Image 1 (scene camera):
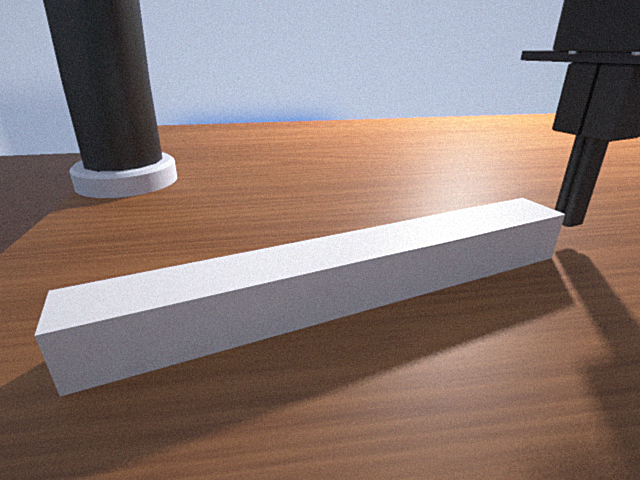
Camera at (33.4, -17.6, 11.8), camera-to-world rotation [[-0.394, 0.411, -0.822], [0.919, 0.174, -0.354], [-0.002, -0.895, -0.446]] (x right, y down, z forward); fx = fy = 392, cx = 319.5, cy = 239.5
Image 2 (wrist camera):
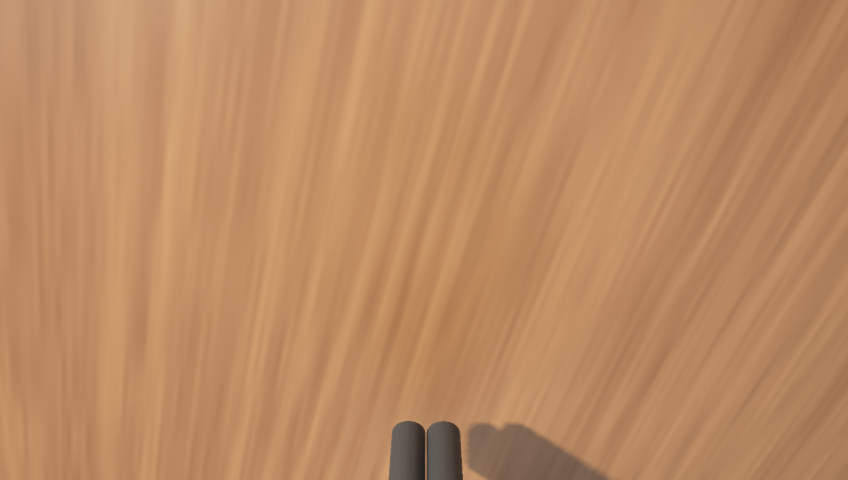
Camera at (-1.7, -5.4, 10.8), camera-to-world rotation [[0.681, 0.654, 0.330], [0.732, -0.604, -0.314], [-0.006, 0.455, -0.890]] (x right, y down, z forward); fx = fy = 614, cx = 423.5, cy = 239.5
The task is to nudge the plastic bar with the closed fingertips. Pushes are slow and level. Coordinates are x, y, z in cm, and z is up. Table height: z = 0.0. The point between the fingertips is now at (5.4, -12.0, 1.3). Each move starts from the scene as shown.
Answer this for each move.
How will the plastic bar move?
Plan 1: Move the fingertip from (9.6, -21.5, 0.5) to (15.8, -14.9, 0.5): It slides, and turns clockwise by about 30° (seen from above).
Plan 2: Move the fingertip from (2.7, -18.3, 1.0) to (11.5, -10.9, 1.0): It slides, and turns clockwise by about 25° (seen from above).
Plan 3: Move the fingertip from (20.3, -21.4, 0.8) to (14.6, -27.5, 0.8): It slides, and turns clockwise by about 30° (seen from above).
